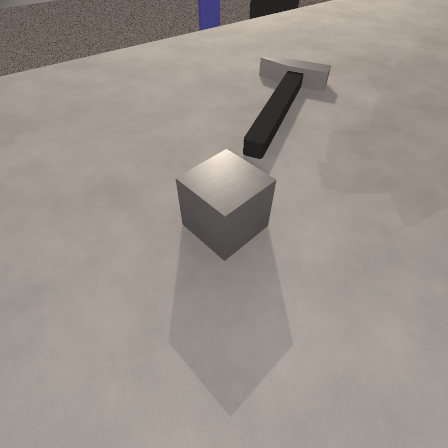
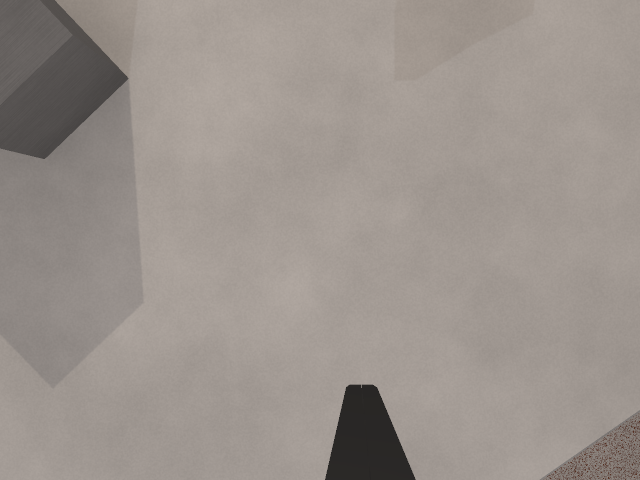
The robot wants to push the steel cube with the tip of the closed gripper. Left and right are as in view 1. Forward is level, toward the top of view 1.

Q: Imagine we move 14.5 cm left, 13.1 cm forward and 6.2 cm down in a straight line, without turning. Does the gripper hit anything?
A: Yes.
